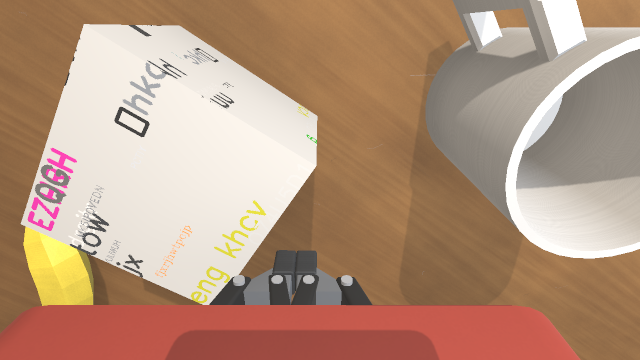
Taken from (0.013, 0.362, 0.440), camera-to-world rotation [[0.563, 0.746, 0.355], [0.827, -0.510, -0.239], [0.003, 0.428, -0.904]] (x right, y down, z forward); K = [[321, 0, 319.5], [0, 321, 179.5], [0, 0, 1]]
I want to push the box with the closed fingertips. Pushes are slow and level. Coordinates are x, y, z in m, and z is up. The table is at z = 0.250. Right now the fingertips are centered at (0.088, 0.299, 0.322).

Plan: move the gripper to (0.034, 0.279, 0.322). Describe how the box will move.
It slides along with almost no turn.

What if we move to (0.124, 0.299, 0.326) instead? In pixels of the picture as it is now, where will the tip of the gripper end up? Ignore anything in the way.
(339, 314)

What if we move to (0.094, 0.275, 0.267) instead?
(276, 227)
